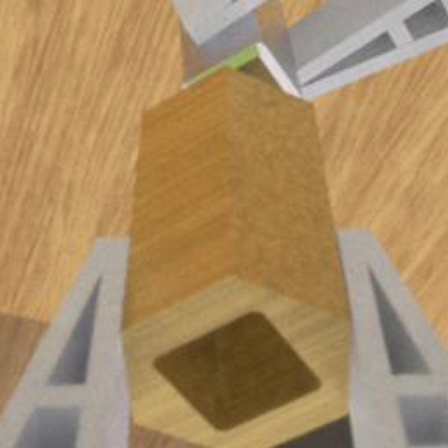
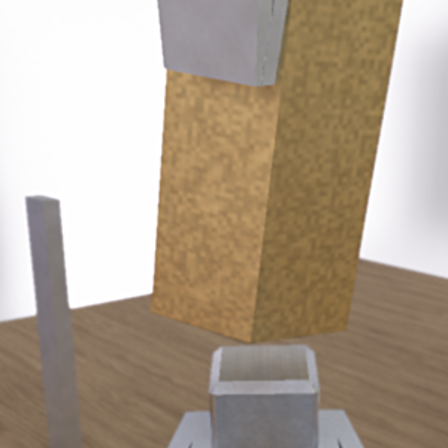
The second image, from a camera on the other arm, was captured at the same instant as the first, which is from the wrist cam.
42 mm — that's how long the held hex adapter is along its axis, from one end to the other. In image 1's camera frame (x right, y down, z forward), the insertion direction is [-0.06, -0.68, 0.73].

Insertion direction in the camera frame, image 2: [0.02, 0.90, 0.44]
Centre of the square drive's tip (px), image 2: x=263, y=362
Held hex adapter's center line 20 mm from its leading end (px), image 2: x=268, y=133
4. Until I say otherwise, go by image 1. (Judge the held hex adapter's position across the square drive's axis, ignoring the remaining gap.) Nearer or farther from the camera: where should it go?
nearer
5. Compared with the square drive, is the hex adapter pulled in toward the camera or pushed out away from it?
Pushed out
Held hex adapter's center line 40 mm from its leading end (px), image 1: x=237, y=358
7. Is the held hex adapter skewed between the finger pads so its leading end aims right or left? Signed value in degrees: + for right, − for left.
0
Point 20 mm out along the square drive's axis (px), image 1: x=260, y=196
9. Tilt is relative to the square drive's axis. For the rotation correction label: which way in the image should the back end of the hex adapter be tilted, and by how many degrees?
Right, 3°
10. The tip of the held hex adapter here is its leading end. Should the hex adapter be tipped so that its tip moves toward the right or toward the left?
Its tip should move toward the left.
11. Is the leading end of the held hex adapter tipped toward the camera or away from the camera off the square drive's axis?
Away
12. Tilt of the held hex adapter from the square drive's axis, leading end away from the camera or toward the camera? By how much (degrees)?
Away, 7 degrees
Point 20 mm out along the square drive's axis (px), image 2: x=261, y=195
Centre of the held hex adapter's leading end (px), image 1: x=230, y=149
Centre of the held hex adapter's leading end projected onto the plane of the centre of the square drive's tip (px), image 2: x=249, y=349
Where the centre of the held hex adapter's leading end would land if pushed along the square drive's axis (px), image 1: x=226, y=121
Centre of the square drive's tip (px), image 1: x=245, y=99
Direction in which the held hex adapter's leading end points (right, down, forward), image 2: [-0.11, 0.89, 0.45]
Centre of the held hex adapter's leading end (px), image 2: x=248, y=302
